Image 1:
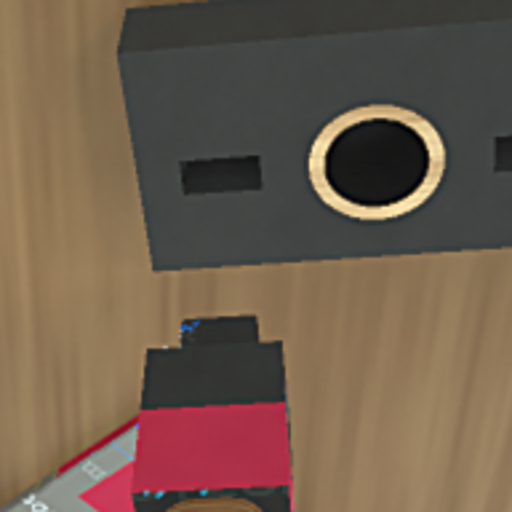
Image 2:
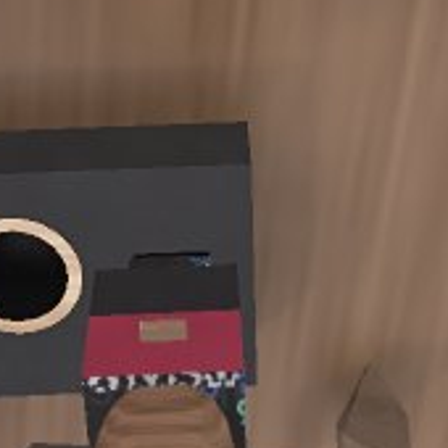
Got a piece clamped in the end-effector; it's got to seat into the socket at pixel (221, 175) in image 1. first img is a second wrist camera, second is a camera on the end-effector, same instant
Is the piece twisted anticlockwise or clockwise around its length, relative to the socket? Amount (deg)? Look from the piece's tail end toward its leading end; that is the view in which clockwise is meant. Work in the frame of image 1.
0 degrees
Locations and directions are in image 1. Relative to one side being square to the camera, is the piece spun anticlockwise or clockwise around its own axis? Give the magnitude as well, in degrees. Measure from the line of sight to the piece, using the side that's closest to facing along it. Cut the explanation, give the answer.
Anticlockwise, 7 degrees
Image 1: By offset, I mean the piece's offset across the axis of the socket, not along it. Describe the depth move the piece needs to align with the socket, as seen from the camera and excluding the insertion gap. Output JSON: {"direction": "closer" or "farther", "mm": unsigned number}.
{"direction": "closer", "mm": 12.8}
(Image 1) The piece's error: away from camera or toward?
Away from the camera.
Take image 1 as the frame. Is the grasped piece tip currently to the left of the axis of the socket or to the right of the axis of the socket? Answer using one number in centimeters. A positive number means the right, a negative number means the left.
0.07
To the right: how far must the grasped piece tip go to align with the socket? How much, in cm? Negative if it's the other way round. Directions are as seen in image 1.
-0.07
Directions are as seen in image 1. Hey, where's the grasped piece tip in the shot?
(220, 329)
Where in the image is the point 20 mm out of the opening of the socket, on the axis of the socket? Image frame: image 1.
(218, 250)
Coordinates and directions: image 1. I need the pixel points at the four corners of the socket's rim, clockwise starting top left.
(178, 161), (259, 155), (262, 189), (183, 195)
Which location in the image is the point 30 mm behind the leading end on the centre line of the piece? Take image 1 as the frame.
(216, 486)
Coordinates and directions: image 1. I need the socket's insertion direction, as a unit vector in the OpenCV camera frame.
[0.05, -0.51, 0.86]
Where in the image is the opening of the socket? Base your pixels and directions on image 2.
(170, 270)
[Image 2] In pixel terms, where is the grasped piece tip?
(170, 271)
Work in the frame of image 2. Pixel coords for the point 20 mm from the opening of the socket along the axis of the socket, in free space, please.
(168, 337)
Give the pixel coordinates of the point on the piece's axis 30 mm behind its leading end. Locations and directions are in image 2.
(167, 392)
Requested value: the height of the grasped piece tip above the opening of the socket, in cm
2.24 cm
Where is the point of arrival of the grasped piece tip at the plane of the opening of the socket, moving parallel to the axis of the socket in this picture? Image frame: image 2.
(171, 199)
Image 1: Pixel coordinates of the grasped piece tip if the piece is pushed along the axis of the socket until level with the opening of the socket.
(223, 239)
